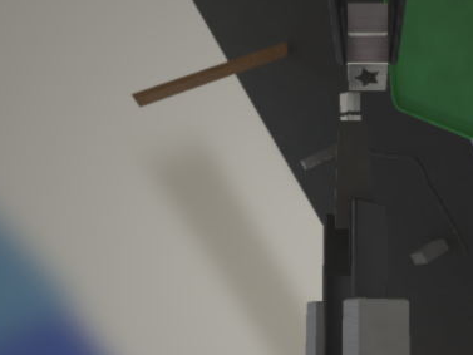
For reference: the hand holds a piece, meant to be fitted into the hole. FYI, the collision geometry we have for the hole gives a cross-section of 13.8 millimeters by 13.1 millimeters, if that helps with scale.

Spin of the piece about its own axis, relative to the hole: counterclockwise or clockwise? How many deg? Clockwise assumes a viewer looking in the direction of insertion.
Clockwise, 6°
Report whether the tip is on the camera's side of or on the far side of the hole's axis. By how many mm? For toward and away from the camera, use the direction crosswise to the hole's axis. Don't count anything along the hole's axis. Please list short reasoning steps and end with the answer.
Tip at [350, 93], hole at [367, 77]
Gap along the axis ≈ 3.7 mm
Pushed straight in, it lands at [350, 87]
Its miss has a component of 10.0 px away from the camera
Scale that way ≈ 1.35 px/mm
Offset = 10.0 / 1.35 = 7.4 mm
Answer: Far side, 7.4 mm
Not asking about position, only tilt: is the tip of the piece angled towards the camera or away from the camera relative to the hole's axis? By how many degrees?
Towards, 24°
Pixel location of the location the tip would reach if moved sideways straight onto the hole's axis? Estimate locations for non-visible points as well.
[367, 84]
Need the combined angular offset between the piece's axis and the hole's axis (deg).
24°
